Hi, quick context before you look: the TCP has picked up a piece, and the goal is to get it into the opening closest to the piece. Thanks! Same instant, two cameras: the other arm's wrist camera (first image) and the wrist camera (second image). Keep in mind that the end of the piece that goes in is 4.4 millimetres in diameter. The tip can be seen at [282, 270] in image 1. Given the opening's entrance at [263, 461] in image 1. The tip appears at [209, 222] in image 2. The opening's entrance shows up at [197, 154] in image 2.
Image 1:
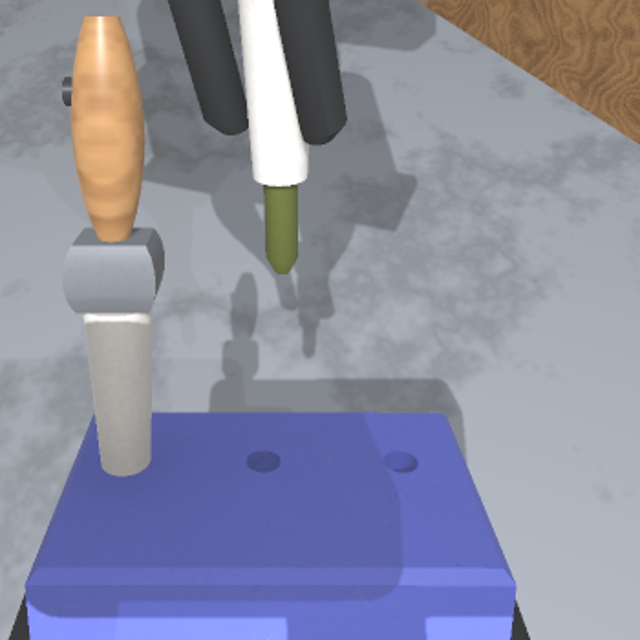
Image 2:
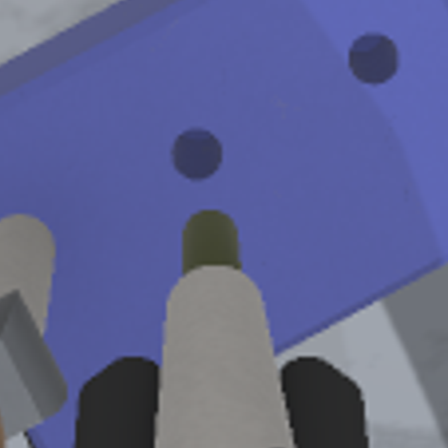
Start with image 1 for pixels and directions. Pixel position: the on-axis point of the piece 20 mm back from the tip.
[279, 130]
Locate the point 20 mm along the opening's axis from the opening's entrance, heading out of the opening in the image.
[264, 335]
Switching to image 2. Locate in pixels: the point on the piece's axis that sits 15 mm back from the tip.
[215, 319]
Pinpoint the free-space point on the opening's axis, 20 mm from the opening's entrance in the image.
[195, 222]
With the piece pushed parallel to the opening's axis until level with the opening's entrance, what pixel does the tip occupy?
[209, 124]
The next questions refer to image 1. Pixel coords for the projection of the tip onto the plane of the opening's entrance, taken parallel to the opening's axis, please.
[280, 452]
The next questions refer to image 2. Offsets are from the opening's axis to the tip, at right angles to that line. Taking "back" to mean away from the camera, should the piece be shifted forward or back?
back
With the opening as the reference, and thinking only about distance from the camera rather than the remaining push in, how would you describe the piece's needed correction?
Further from the camera
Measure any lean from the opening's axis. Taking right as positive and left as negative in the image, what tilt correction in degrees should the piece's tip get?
1.7°
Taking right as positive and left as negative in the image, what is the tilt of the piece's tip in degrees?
-1.7°
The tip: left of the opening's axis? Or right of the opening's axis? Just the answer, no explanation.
right
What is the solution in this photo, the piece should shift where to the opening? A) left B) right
A
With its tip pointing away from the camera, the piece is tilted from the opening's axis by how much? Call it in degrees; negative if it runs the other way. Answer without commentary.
-7.0
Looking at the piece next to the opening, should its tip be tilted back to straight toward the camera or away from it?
Its tip should be tilted back away from the camera.
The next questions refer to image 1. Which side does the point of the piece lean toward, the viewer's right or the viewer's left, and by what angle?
The viewer's right, 1.8°
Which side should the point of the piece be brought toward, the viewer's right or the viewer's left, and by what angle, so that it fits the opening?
The viewer's left, 1.8°
